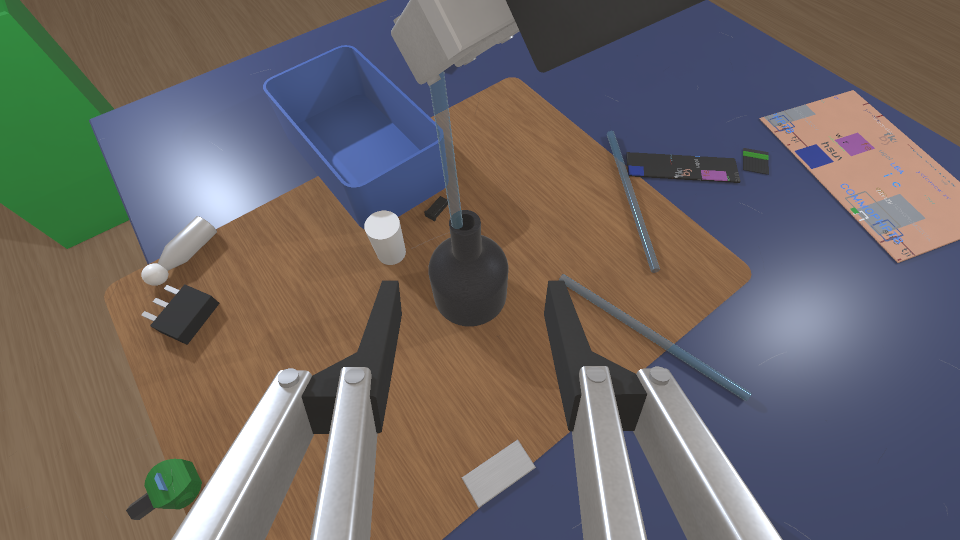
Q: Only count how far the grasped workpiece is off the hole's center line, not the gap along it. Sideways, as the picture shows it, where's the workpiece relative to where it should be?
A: Too far left

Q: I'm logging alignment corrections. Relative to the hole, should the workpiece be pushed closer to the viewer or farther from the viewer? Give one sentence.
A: It should be pushed farther from the viewer.

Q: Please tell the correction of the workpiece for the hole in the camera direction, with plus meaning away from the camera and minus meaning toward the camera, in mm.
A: +1 mm

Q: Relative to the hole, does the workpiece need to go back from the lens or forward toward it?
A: Back from the lens, 1 mm.

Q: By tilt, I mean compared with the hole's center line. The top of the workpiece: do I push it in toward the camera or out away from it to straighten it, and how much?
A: In toward the camera, 2 degrees

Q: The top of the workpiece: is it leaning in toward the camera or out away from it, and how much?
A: Out away from the camera, 2 degrees
